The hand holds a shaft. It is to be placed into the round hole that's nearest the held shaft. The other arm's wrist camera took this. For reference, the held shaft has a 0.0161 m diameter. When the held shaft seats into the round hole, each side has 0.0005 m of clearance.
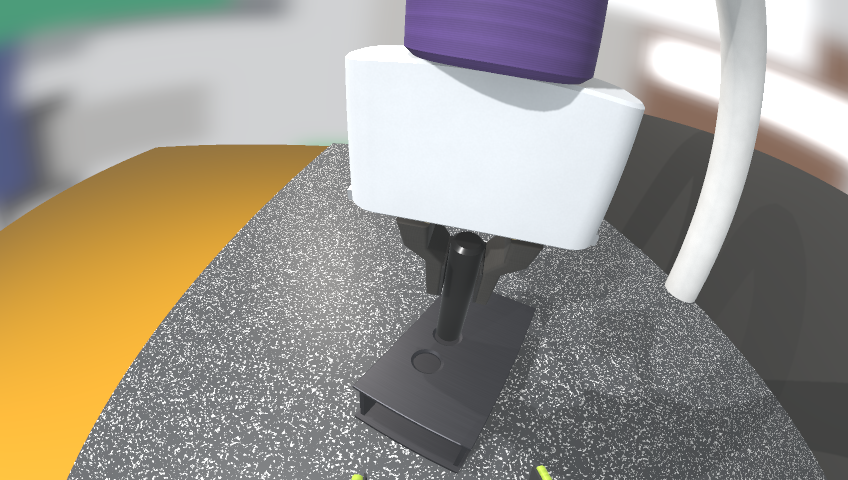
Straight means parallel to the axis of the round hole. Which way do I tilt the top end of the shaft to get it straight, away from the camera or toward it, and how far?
Away from the camera, 16 degrees
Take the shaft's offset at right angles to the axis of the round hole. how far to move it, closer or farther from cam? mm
farther, 4.7 mm
